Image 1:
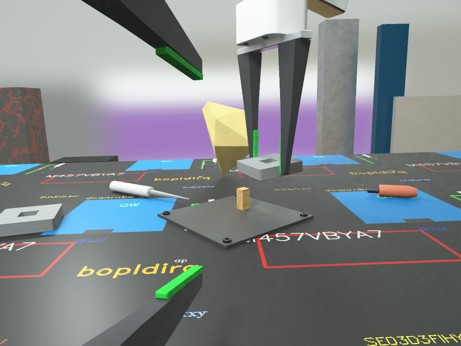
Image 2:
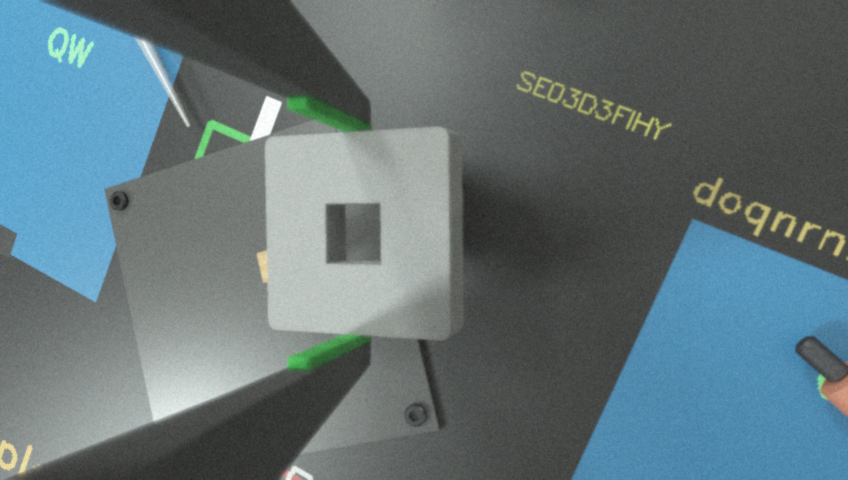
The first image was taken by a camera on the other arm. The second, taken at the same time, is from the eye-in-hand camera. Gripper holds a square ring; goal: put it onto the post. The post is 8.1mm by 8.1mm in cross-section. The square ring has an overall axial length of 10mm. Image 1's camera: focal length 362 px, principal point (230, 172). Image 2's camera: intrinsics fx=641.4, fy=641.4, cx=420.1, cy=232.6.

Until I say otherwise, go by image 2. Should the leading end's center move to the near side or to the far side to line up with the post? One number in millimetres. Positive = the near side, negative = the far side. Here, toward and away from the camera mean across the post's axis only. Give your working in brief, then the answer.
Image 2: leading end at (371, 232), post at (273, 264)
Image 1: leading end at (269, 171), post at (242, 188)
Let g be the gap along the axis, d the offset away from image 2's camera, and s the offset downward in image 2
s ≈ -6.4 mm
In image 2 it looks -23.3 mm out along the axis: 0.49 g + 0.87 d + 0.03 s = -23.3
In image 1 it looks 15.7 mm out along the axis: 0.97 g - 0.12 d - 0.21 s = 15.7
Solving: g = 10.8 mm, d = -32.6 mm
Answer: -32.6

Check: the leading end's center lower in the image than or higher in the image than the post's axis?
higher

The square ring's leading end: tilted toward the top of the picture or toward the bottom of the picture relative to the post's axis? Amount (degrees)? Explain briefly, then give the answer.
Leading end at (371, 232)
10 mm back along its center line: (352, 233)
If it were straight, that would be at (355, 232)
The difference has a component of 1.1 px toward the bottom of the picture
At about 4.52 px/mm, that's 1.1 / 4.52 = 0.2 mm
Its rear end leans asin(0.2 / 10) = 1° that way, so its leading end points toward the top of the picture
Answer: up, 1°

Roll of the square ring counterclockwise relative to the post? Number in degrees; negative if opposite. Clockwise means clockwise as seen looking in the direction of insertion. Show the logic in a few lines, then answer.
Across its leading end, its midline runs from (370, 136) to (372, 327)
Matched to the post, that would run from (349, 140) to (394, 325)
So it's rolled about 14° clockwise
Answer: -14

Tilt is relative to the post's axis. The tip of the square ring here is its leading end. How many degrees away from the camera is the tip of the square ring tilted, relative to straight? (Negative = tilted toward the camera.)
-5°

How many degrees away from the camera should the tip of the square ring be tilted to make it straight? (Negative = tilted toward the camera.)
5°
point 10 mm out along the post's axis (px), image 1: (242, 177)
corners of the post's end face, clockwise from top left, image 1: (236, 188), (243, 186), (249, 188), (242, 190)
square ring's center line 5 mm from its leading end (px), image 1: (268, 165)
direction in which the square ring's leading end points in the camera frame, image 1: [0.08, 0.96, 0.26]
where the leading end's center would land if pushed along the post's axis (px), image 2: (386, 232)
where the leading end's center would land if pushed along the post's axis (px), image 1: (269, 182)

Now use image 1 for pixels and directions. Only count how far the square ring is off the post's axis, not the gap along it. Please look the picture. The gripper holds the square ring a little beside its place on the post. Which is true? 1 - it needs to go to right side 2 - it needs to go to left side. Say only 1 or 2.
2

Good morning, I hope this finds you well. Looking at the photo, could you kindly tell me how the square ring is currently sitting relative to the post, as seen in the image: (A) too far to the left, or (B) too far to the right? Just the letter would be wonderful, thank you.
B
